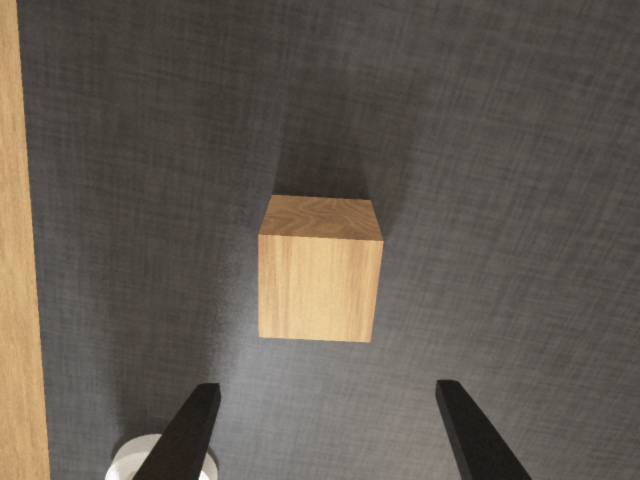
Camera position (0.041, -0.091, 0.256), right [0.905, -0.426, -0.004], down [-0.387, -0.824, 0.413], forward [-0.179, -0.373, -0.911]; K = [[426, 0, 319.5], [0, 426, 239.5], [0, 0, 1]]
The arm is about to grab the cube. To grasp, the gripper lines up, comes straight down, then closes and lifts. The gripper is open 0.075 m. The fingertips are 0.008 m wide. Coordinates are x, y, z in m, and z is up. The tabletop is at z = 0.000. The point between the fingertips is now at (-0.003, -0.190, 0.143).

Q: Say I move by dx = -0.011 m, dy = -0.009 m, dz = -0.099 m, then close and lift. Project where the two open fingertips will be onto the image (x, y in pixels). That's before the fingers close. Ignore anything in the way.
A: (249, 280) and (379, 277)

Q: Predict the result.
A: It's held firmly, and lifts cleanly.

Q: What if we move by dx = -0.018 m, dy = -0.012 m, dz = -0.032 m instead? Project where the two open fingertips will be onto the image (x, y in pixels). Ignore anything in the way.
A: (213, 368) and (386, 366)

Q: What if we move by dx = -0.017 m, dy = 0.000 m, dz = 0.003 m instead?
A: (175, 412) and (390, 409)

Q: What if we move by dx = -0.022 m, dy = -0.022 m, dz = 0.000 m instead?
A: (199, 449) and (398, 446)

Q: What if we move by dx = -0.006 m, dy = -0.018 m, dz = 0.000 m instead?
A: (232, 429) and (436, 427)

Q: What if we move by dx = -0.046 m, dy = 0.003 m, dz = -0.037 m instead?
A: (145, 359) and (314, 356)

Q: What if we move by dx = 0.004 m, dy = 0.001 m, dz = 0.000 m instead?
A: (228, 383) and (445, 380)

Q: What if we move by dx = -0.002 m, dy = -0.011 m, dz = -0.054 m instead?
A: (254, 323) and (412, 321)

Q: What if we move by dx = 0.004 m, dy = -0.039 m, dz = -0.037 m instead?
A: (287, 387) and (451, 385)
